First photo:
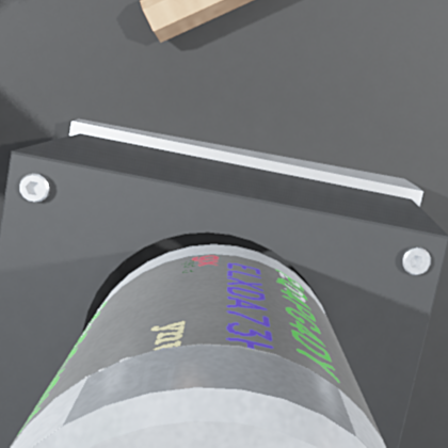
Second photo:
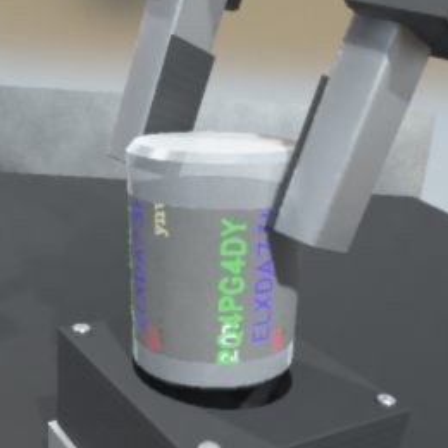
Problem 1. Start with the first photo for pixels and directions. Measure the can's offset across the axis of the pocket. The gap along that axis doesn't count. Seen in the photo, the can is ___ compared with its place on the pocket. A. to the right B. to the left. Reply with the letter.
A

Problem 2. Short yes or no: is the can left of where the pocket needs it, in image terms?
No

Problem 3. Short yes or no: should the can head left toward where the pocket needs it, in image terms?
Yes

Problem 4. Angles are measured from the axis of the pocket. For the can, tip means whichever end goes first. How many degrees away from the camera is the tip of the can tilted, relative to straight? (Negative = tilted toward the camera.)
4°

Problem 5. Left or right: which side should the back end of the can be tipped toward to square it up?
Left

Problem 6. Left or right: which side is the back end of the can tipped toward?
Right
